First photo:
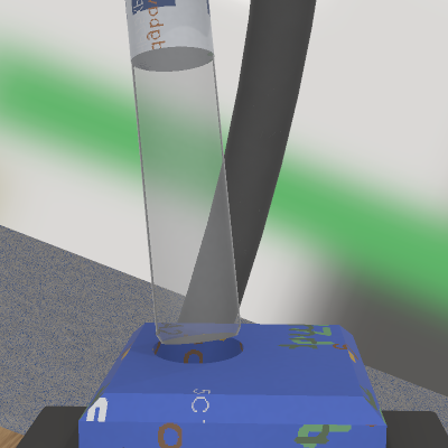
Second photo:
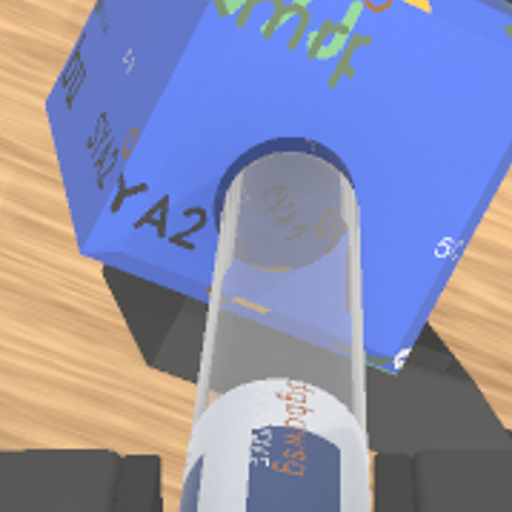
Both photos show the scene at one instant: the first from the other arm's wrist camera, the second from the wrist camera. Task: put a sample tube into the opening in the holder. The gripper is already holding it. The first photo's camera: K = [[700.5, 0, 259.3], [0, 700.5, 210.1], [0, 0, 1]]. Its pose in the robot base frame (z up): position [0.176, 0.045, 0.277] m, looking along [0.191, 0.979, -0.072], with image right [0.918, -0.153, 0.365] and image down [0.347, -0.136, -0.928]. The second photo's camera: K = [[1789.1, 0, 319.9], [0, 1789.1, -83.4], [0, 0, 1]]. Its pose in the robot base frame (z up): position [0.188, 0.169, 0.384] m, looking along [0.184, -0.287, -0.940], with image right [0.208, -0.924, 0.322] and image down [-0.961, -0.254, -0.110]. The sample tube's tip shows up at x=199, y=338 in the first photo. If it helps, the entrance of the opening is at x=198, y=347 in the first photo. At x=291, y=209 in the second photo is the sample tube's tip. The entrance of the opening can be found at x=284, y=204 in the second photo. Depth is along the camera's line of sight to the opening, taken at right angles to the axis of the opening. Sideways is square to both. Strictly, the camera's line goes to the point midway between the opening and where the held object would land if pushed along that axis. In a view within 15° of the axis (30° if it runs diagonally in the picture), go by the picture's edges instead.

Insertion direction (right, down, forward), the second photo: [-0.23, -0.24, 0.94]
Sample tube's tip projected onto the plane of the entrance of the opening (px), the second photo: x=287, y=203
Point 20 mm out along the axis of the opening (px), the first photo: x=197, y=183
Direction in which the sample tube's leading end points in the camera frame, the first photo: [0.10, 0.99, -0.07]
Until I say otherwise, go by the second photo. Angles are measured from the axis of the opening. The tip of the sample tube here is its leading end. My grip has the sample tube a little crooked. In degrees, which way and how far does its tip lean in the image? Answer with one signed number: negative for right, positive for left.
-12.2°
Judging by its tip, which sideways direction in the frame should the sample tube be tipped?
Left
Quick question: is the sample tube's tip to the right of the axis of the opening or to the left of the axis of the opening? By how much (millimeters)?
0 mm
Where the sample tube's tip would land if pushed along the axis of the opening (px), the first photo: x=199, y=348
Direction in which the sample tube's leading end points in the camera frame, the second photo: [0.01, -0.26, 0.97]
